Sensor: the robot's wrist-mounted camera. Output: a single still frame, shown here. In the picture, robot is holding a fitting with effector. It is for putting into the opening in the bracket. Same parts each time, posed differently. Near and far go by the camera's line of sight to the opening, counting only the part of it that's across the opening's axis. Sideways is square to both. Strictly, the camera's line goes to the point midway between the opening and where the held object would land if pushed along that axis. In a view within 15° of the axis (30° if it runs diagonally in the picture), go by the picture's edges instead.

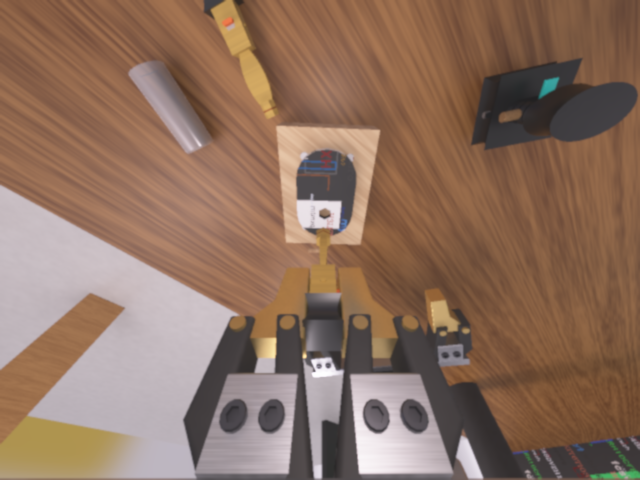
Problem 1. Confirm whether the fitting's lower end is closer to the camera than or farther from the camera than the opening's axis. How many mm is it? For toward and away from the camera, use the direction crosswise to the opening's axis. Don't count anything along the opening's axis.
6.8 mm closer

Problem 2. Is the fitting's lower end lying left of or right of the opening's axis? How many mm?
1.0 mm left
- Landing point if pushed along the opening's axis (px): (323, 205)
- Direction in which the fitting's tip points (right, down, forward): [0.00, -0.57, 0.82]
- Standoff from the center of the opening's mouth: 35.3 mm

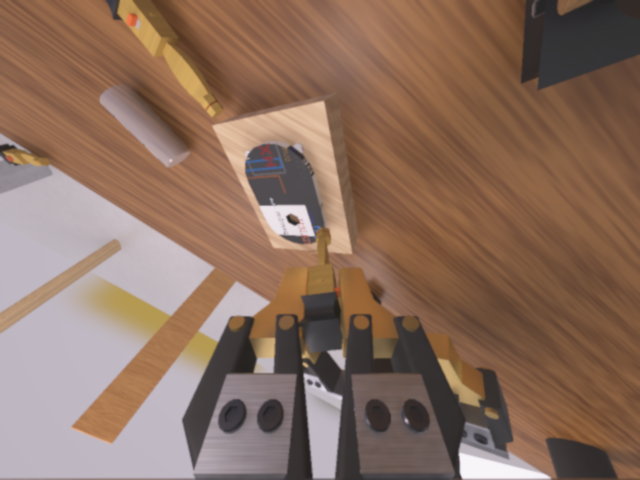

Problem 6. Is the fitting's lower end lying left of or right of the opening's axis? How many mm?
19.3 mm right
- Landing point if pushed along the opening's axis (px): (325, 228)
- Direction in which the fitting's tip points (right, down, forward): [0.00, -0.57, 0.82]
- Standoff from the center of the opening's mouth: 3.9 mm

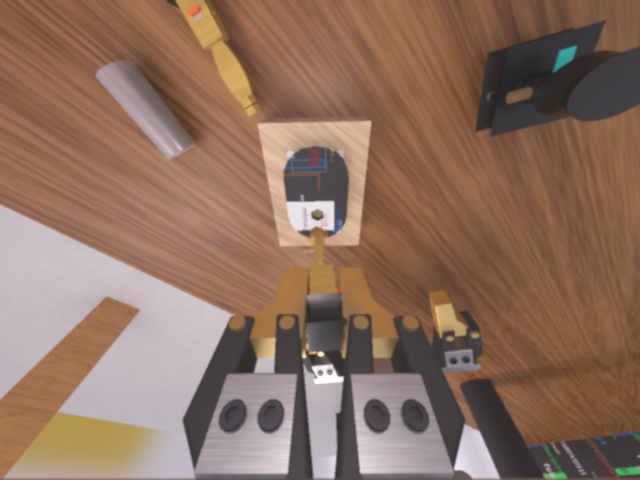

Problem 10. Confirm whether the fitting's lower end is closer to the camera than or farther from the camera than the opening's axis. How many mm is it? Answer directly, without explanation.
4.2 mm closer
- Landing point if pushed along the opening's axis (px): (317, 209)
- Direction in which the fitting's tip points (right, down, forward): [-0.09, -0.58, 0.81]
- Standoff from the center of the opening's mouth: 26.4 mm

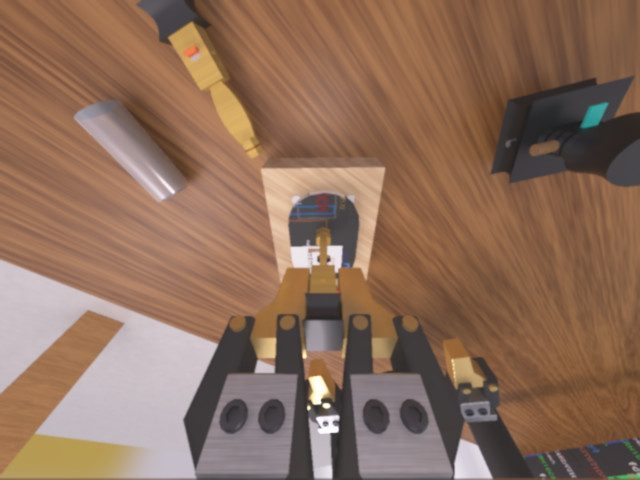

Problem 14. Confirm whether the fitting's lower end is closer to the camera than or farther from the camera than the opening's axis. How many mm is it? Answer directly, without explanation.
20.7 mm closer
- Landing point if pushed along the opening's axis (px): (323, 231)
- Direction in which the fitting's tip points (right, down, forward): [0.00, -0.57, 0.82]
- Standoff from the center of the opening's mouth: 1.1 mm

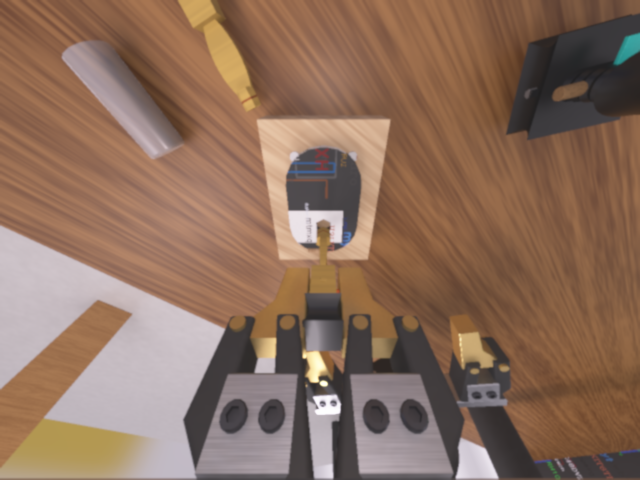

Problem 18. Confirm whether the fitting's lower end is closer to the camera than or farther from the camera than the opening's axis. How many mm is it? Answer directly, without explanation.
0.0 mm

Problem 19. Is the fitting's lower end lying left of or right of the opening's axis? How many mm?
0.0 mm
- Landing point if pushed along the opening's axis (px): (323, 226)
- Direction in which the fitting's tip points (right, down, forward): [0.00, -0.57, 0.82]
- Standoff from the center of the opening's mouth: 7.1 mm

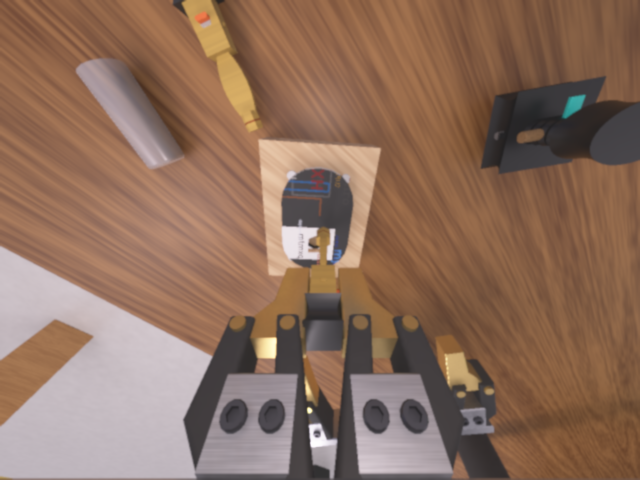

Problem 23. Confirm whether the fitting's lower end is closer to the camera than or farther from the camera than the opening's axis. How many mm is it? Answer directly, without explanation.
9.6 mm closer

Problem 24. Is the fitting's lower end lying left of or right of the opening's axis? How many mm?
5.0 mm right
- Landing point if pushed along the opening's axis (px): (323, 228)
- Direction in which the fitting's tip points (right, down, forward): [0.00, -0.57, 0.82]
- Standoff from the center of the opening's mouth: 5.1 mm

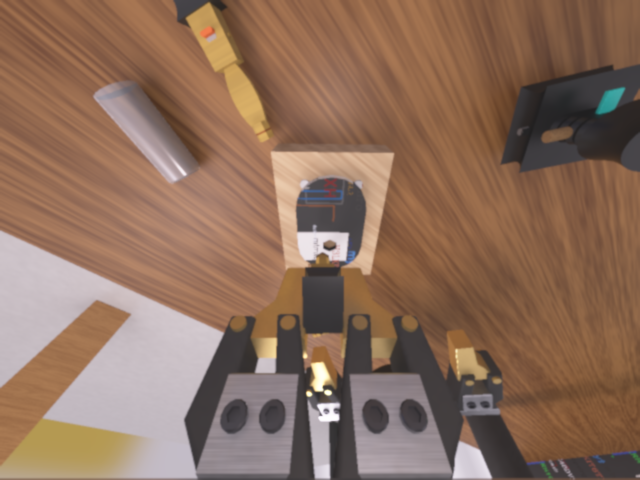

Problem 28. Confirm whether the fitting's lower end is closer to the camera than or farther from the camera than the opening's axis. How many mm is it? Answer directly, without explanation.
1.6 mm farther

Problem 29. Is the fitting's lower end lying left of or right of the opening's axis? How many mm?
4.5 mm left
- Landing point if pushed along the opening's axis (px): (322, 247)
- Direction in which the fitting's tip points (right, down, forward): [-0.01, -0.13, 0.99]
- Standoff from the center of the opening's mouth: 10.5 mm

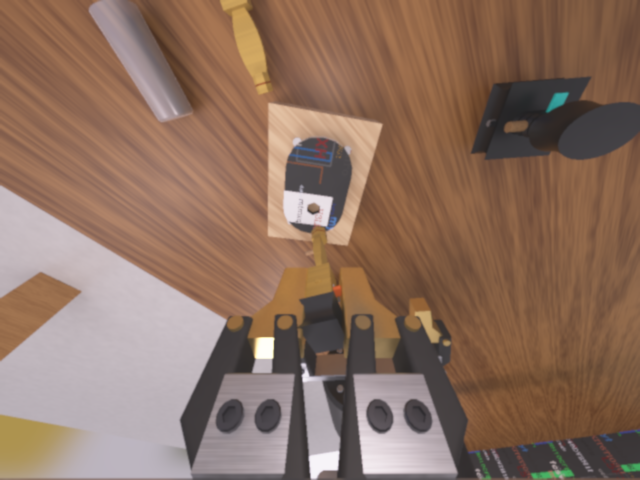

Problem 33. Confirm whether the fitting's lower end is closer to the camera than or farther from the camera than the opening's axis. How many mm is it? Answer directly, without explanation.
0.5 mm farther

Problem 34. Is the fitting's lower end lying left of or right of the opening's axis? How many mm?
3.8 mm right
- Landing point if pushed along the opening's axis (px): (319, 209)
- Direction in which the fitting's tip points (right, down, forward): [-0.05, -0.59, 0.81]
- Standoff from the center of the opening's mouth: 26.5 mm
